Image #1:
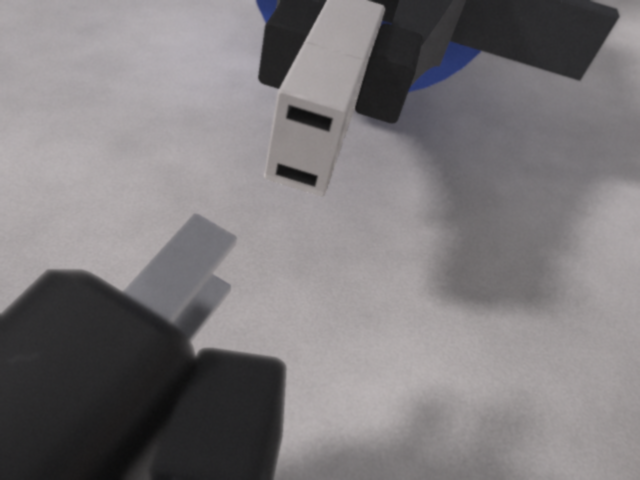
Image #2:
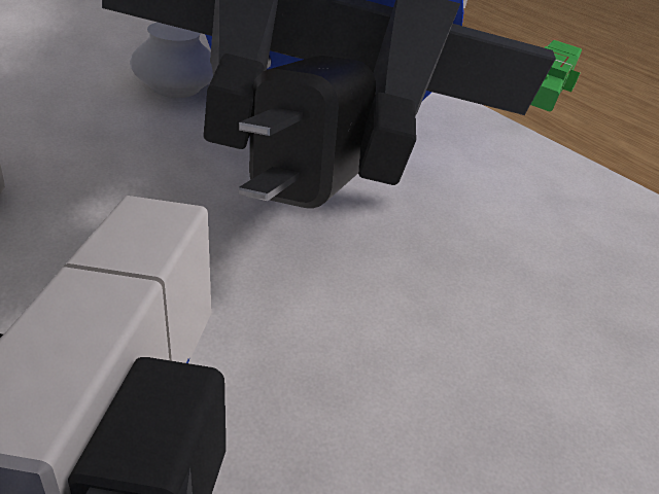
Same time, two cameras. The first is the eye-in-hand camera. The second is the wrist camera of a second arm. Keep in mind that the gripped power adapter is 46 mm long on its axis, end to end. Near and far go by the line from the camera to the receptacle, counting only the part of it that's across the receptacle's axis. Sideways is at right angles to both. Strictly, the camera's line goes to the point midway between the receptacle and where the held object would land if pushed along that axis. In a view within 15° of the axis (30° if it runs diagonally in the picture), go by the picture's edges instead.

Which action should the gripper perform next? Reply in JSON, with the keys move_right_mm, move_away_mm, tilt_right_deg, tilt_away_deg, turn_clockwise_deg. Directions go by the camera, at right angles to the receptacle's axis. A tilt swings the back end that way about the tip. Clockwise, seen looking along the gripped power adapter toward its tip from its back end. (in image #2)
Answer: {"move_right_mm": -3.6, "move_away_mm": 4.1, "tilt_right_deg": -16, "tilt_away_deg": -1, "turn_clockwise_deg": -2}
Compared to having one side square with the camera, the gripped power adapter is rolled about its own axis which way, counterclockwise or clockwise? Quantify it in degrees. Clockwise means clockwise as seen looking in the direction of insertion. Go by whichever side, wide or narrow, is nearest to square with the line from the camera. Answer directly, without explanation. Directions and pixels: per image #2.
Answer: counterclockwise, 35 degrees
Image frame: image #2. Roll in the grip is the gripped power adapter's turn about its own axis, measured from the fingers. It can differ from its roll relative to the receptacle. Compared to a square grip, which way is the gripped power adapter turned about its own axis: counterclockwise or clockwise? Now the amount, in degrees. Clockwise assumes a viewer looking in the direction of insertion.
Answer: clockwise, 10 degrees
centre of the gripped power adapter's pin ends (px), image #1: (215, 253)
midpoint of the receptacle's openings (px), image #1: (302, 148)
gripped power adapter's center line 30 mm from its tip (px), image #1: (51, 450)
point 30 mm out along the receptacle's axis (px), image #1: (248, 275)
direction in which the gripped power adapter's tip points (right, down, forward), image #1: [0.48, -0.68, 0.56]
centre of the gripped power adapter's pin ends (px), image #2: (252, 162)
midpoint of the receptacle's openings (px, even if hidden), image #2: (170, 258)
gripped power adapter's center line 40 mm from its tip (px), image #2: (328, 120)
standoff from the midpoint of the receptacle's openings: 29.7 mm
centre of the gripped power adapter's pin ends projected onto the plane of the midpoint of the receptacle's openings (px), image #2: (203, 251)
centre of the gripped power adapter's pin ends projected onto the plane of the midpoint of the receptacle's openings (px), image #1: (276, 130)
